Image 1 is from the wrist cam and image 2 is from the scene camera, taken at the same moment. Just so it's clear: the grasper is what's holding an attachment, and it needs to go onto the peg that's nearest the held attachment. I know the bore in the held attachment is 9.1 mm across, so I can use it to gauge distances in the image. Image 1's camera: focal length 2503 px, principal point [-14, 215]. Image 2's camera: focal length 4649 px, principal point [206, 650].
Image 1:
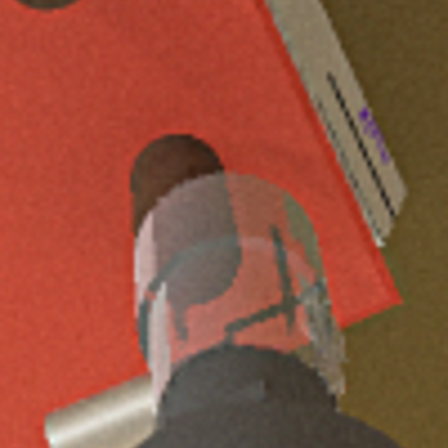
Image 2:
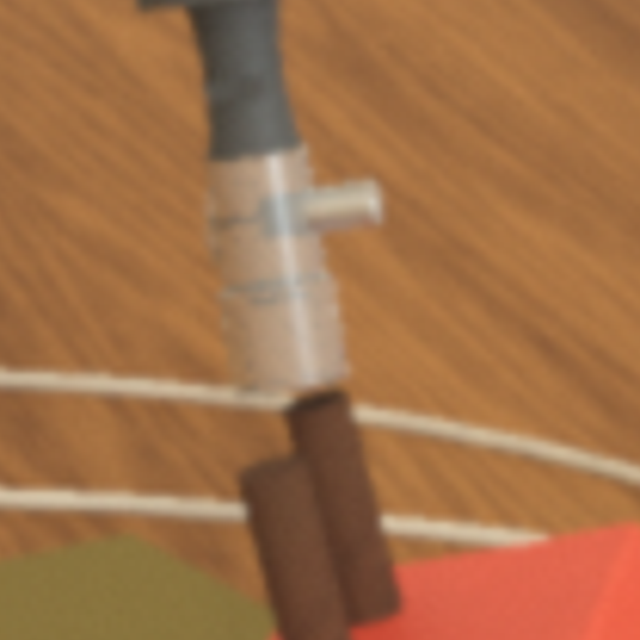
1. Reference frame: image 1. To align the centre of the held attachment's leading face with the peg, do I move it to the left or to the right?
Left

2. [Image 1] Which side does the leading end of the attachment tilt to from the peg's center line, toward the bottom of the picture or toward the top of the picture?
Up
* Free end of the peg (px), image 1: [188, 254]
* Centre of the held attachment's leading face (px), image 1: [226, 256]
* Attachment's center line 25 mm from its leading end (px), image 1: [244, 402]
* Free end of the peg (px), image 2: [315, 401]
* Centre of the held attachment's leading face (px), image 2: [290, 385]
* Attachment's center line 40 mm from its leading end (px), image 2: [241, 58]
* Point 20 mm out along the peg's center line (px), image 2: [274, 245]
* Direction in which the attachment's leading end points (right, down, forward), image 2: [0.15, 0.97, 0.17]
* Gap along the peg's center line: 2.3 mm
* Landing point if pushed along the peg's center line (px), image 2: [295, 403]
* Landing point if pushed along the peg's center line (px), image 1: [225, 249]

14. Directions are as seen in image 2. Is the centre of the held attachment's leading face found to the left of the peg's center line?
Yes
